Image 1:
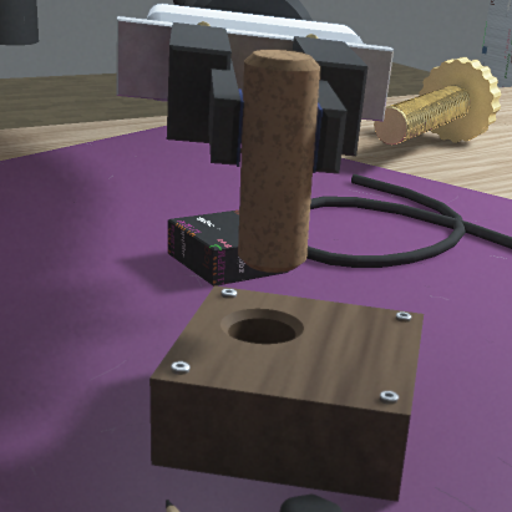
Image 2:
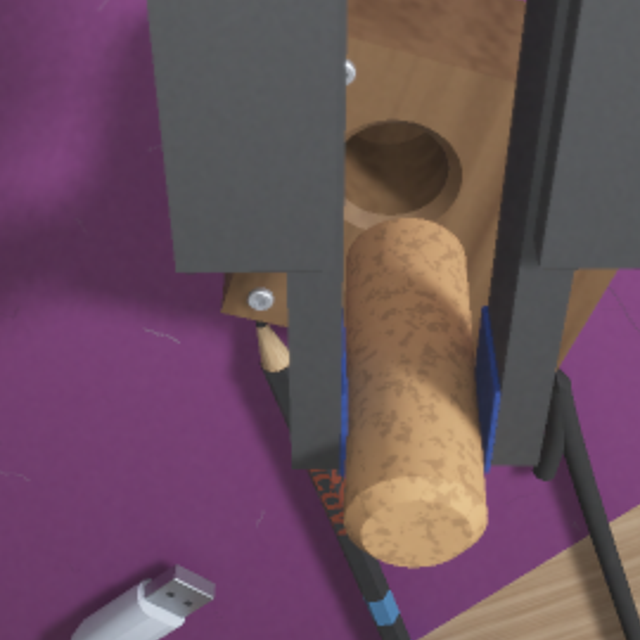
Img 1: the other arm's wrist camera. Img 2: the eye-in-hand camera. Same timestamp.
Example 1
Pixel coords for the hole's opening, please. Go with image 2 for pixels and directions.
(391, 178)
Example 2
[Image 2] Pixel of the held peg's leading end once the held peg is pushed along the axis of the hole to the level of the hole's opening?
(402, 178)
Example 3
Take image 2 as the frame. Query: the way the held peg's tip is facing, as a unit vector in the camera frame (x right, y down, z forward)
[-0.02, -0.74, 0.67]
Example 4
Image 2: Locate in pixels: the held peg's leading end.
(405, 255)
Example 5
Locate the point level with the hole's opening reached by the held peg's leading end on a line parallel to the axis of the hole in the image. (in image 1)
(268, 325)
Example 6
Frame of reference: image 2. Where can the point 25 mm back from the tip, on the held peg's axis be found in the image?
(410, 381)
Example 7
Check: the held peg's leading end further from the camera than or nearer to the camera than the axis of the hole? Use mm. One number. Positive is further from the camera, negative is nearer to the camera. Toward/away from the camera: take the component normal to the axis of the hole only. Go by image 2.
0.1
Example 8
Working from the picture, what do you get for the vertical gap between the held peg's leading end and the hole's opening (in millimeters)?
17.6
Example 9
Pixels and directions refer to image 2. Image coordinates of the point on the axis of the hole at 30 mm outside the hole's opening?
(395, 314)
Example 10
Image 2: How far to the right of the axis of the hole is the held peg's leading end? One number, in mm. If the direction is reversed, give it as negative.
1.6
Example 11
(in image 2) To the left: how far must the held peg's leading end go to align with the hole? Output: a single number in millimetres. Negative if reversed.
1.6
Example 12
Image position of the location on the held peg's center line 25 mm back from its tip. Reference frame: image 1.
(277, 164)
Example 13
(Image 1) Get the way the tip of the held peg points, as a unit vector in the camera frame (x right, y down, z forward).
[-0.09, 0.88, 0.46]
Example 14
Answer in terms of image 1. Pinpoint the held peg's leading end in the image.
(272, 262)
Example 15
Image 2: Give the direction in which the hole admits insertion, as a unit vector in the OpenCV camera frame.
[-0.02, -0.74, 0.67]
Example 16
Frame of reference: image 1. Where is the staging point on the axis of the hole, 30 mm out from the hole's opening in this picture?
(267, 215)
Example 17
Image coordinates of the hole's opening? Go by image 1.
(262, 325)
